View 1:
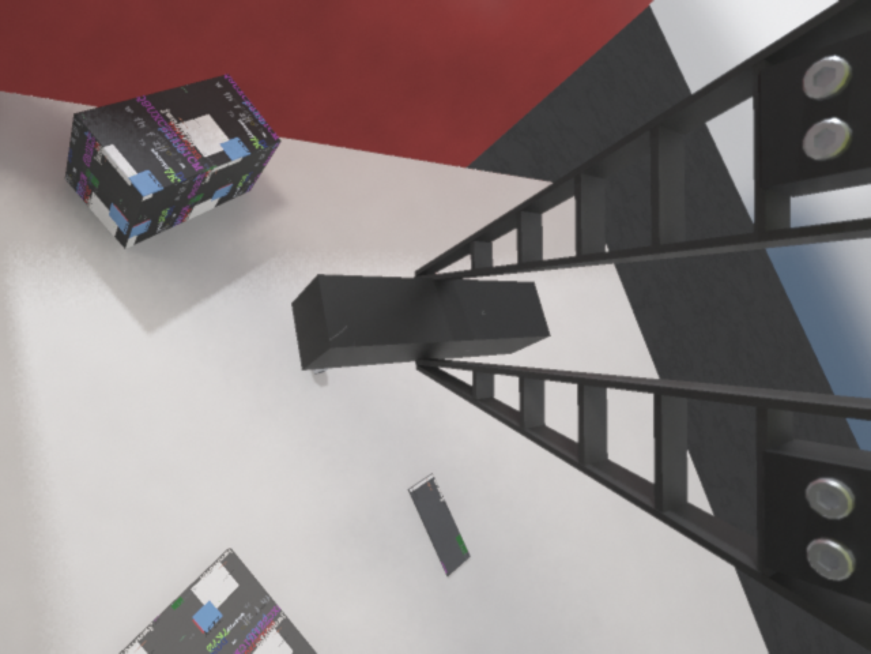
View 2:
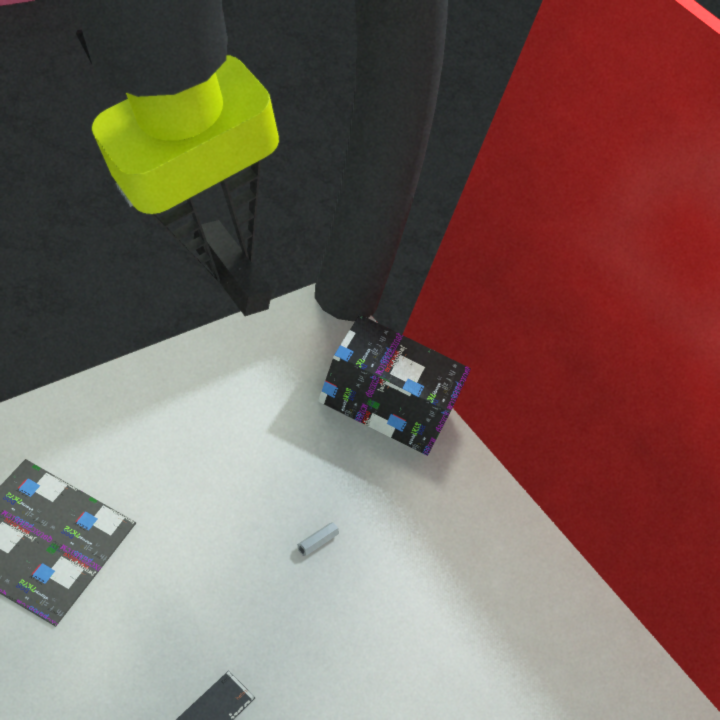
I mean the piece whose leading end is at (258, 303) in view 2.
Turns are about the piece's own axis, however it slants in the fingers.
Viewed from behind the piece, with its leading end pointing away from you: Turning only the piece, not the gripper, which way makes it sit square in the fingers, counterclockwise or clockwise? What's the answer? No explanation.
Clockwise

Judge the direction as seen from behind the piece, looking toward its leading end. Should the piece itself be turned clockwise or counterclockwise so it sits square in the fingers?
Clockwise

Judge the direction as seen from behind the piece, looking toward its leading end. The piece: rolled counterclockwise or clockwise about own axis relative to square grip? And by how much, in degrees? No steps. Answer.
Counterclockwise, 21°

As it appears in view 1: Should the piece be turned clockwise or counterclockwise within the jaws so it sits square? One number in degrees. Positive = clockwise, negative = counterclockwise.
21
